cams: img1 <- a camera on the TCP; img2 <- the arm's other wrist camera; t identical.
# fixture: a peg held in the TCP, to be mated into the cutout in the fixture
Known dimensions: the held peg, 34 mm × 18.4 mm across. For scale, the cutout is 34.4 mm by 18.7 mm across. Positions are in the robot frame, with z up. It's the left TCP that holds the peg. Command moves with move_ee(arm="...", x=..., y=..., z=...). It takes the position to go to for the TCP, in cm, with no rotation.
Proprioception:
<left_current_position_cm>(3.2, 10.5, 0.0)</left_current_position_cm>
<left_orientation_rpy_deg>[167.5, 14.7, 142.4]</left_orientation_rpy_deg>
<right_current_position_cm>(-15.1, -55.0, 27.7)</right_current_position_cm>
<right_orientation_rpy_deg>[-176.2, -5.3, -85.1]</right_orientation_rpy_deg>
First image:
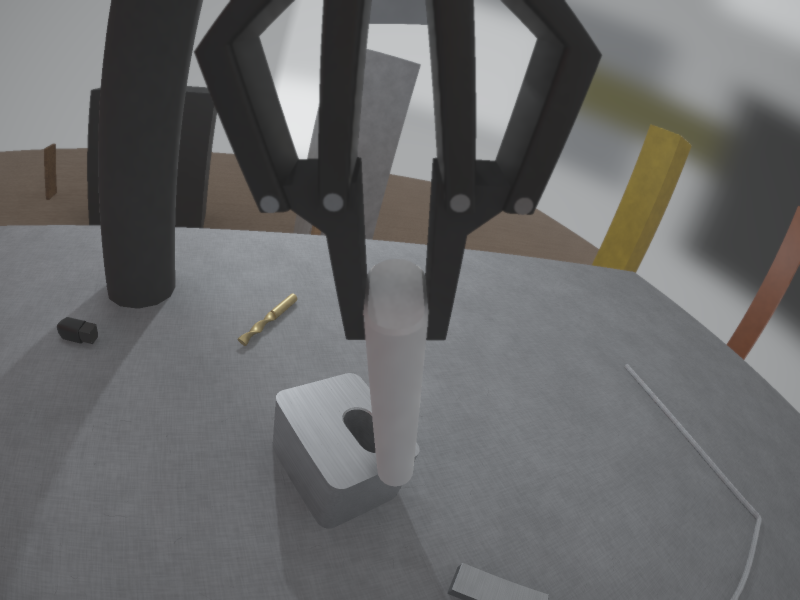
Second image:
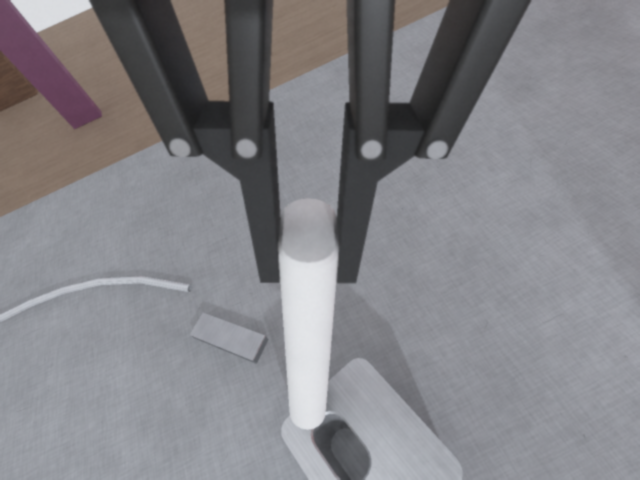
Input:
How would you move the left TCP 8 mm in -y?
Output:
move_ee(arm="left", x=3.2, y=9.7, z=0.0)

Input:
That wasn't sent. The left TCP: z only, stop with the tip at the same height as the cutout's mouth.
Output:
move_ee(arm="left", x=3.2, y=10.5, z=-0.7)
